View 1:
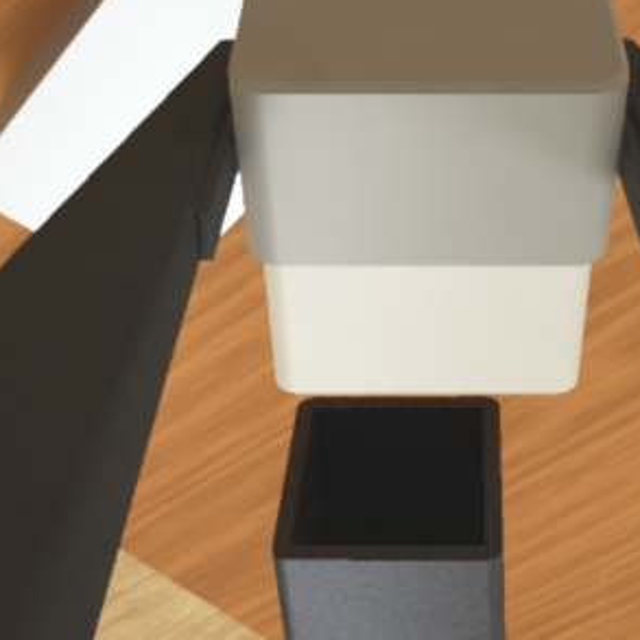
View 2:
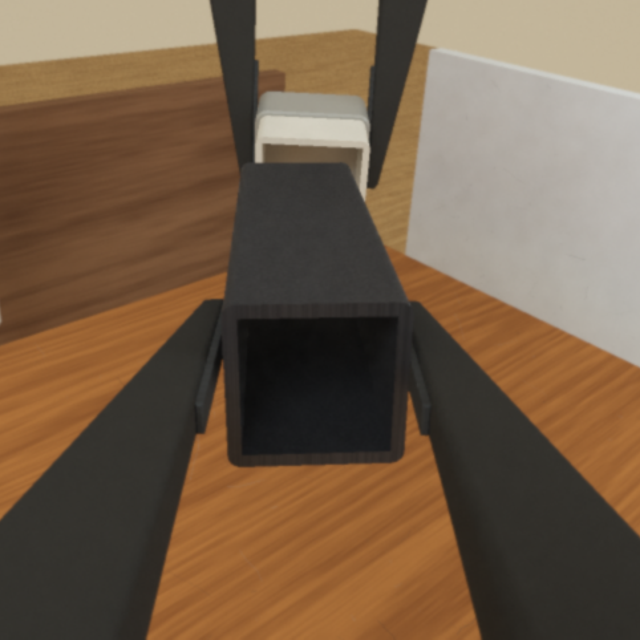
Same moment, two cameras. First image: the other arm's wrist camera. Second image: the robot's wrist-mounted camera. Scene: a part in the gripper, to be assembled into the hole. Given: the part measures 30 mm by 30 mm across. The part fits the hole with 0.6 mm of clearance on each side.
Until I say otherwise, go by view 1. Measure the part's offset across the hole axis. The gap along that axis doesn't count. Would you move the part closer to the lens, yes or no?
No
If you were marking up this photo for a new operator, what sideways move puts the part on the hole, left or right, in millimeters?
Right, 4.5 mm
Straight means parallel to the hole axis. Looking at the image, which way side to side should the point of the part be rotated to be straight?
Right
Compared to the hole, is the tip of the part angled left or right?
Left.
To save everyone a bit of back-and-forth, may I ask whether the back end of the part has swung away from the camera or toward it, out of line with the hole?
Toward
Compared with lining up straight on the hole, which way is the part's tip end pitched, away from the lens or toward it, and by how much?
Away from the lens, 8.5°
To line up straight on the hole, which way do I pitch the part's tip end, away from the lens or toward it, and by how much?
Toward the lens, 8.5°
